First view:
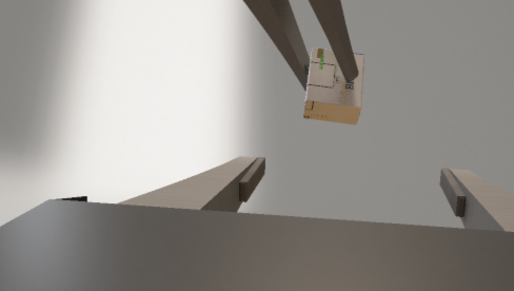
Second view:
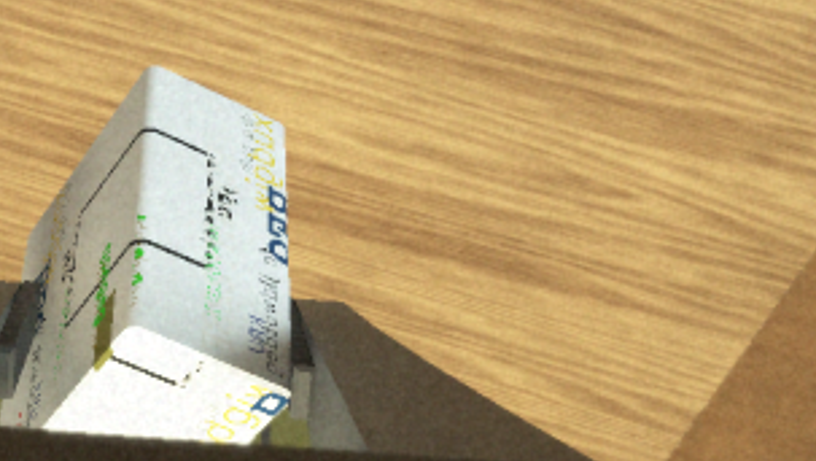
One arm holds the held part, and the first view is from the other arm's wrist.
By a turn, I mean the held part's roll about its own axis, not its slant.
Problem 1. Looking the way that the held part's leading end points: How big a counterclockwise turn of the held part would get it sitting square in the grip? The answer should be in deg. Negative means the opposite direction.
27
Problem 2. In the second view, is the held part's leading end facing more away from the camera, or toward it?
Away
